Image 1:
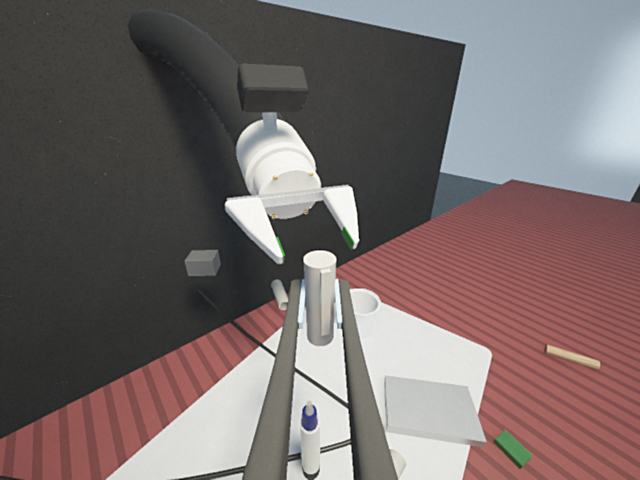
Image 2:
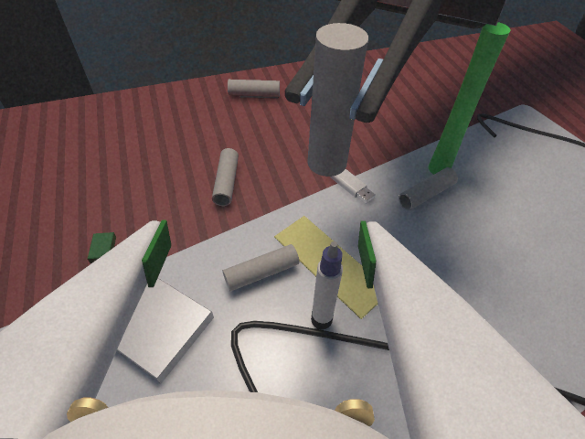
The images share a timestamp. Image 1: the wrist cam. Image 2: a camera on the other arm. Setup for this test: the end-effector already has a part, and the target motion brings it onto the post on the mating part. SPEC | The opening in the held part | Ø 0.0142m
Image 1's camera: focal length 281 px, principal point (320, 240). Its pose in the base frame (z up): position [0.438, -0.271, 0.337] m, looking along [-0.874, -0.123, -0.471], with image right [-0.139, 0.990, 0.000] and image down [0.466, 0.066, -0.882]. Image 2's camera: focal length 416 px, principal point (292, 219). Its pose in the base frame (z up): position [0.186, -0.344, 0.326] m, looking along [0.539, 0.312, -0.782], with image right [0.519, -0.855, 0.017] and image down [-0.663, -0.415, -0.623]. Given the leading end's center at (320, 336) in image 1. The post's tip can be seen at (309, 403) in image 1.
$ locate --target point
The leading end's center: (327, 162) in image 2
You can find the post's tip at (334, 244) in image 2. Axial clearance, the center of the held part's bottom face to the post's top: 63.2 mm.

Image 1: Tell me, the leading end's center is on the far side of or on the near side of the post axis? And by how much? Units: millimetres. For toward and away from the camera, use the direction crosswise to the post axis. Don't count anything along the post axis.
4.2 mm to the far side
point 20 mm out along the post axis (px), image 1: (308, 385)
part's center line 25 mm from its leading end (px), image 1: (320, 305)
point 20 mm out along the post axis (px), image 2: (337, 222)
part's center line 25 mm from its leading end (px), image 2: (332, 116)
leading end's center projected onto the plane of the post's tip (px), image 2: (317, 245)
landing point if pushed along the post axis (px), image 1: (320, 397)
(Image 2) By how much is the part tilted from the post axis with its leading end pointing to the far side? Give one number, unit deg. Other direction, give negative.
0
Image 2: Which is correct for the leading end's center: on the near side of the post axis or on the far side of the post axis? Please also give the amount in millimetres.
2.3 mm to the near side
